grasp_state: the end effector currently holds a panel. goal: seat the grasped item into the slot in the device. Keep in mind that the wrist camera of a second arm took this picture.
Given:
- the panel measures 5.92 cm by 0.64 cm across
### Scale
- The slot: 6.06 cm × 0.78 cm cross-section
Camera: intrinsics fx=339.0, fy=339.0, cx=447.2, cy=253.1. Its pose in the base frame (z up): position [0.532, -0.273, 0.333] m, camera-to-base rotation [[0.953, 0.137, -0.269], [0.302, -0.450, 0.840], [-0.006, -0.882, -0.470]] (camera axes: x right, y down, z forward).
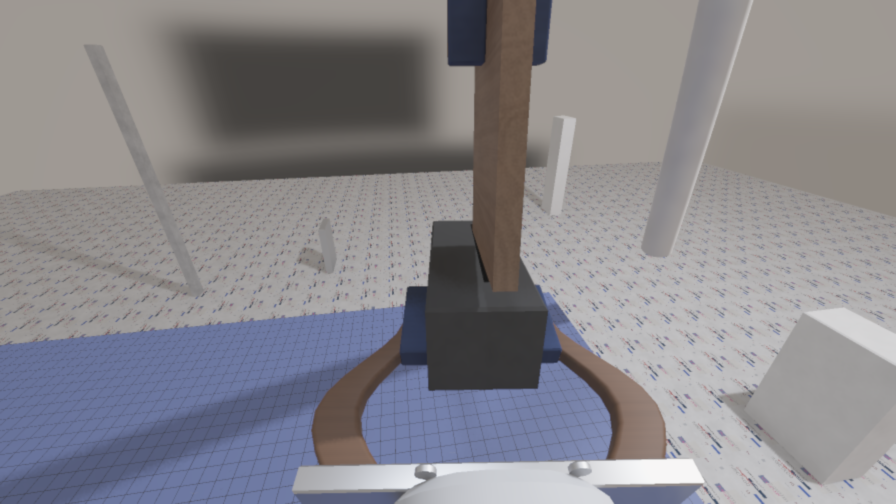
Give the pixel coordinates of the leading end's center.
[489, 253]

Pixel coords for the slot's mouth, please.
[484, 247]

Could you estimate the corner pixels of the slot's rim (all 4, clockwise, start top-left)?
[470, 223], [485, 223], [506, 281], [483, 282]

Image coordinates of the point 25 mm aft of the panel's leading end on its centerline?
[491, 177]

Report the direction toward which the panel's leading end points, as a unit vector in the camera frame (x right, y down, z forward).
[0.01, 0.94, 0.33]

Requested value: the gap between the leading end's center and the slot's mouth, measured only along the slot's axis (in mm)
9

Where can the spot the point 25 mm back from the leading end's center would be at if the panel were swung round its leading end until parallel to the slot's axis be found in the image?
[492, 178]

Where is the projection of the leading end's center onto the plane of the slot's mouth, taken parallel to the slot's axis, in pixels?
[488, 276]

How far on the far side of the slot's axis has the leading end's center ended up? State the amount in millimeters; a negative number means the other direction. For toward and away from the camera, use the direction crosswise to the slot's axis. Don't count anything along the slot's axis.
-26

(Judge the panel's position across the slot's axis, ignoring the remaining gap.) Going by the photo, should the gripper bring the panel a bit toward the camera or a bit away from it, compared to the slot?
A bit away from the camera, 26 mm.

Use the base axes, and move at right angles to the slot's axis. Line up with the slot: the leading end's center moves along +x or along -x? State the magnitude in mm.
7 mm -x

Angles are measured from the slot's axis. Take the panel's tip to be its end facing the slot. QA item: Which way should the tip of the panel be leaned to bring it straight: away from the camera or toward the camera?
The tip should be leaned 5° away from the camera.

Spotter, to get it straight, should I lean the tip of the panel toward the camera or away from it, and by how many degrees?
Away from the camera, 5°

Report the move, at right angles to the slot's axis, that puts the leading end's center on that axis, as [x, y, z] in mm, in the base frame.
[-6.6, 25.5, -1.9]

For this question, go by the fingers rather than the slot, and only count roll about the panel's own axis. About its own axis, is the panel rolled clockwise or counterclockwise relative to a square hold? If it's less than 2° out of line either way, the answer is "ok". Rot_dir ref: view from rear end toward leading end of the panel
ok

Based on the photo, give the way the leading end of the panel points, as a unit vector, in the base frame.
[0.05, -0.15, -0.99]

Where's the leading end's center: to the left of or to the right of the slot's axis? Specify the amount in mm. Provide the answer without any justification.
2 mm right
